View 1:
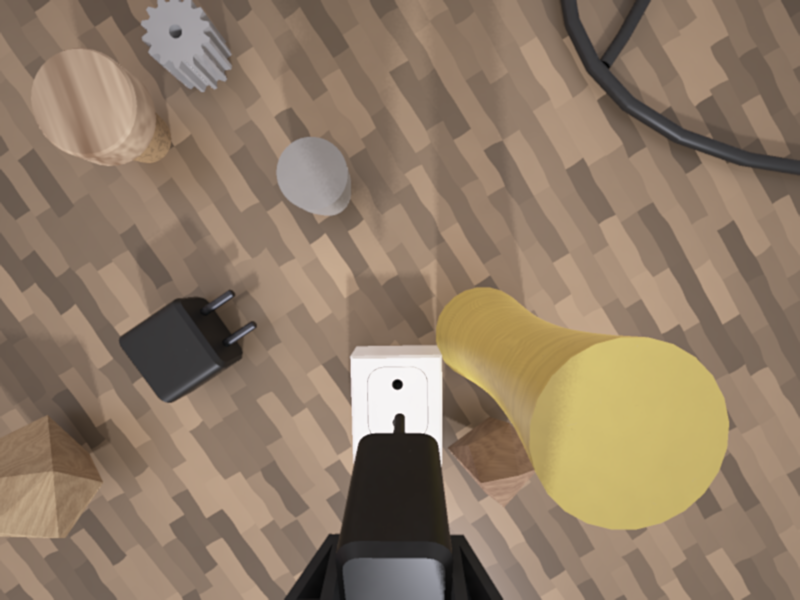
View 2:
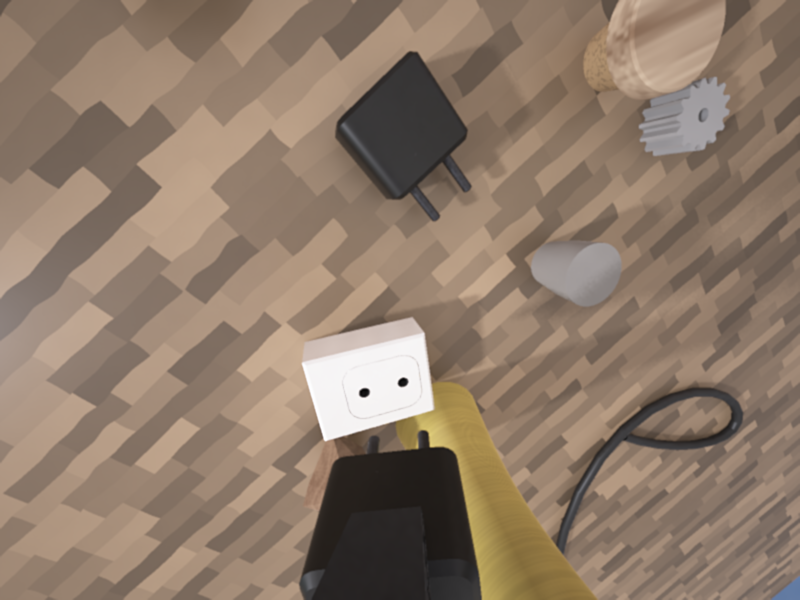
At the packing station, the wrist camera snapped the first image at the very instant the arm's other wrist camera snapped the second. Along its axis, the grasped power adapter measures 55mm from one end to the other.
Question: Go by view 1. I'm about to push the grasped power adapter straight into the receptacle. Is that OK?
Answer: Not yet. Tilt the grasped power adapter's rear end 14° nearer to the camera, pivoting on its tip. Shift the grasped power adapter 1.2 mm to the left. Then push it straight in.
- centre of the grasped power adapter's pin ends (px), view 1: x=400, y=437
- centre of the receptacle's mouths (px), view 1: x=397, y=403
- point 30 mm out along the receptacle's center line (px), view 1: x=397, y=433
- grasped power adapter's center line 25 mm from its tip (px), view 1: x=398, y=495
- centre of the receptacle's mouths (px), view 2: x=383, y=387
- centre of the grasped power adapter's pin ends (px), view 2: x=398, y=436
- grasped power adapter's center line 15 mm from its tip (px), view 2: x=397, y=468
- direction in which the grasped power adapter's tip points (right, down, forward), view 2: [0.02, -0.32, 0.95]
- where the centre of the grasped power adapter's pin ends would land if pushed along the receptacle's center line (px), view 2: x=383, y=389
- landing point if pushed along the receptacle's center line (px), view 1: x=400, y=404
